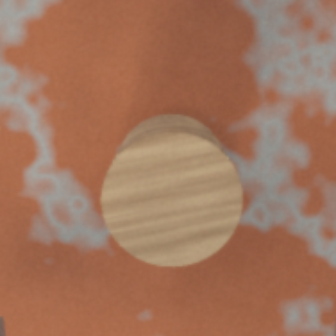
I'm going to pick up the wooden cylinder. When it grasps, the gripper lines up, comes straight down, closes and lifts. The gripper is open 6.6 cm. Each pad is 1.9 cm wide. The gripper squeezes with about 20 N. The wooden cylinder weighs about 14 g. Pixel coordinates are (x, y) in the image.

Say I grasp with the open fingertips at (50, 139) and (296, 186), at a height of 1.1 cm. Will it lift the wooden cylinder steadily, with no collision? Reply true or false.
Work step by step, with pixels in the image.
Way in: clear.
The fingers overlap it by 2.0 cm from their tips.
Width at the pads: 3.0 cm
Once gripped, the pads press on it head-on.
Weight: about 14 g
Center of mass: (171, 182), 0.5 cm horizontally from the middle of where it's gripped
The pads can hold that.
Answer: true
